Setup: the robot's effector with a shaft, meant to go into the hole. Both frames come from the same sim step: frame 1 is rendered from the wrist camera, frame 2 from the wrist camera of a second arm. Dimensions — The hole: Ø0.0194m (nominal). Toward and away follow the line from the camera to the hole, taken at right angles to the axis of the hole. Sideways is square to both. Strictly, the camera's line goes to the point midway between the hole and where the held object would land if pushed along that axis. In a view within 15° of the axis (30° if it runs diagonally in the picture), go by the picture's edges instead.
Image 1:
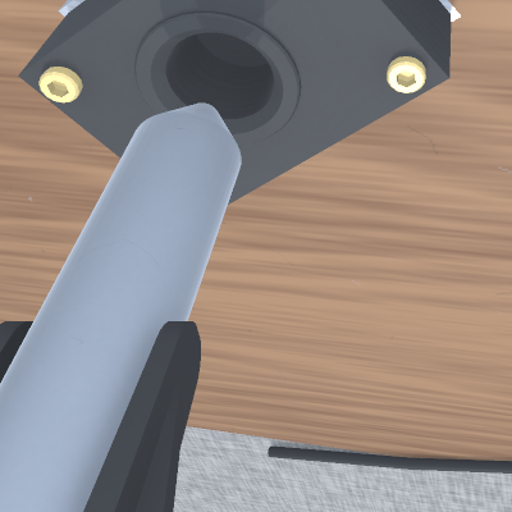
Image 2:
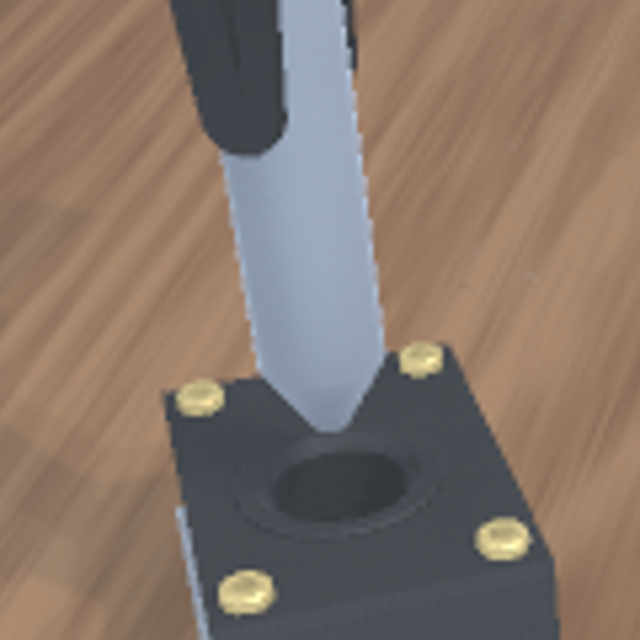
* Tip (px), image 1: [204, 113]
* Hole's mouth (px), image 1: [217, 84]
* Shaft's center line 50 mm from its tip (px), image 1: [89, 377]
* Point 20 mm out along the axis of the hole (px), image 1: [184, 158]
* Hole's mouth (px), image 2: [338, 475]
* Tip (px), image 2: [331, 423]
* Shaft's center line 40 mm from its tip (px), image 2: [291, 150]
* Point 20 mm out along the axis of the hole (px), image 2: [320, 350]
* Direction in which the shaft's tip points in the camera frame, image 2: [0.01, 0.84, 0.55]
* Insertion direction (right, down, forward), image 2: [0.01, 0.84, 0.55]
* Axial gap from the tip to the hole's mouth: 0.9 cm
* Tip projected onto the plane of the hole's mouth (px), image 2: [338, 475]
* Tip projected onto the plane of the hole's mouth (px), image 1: [217, 84]
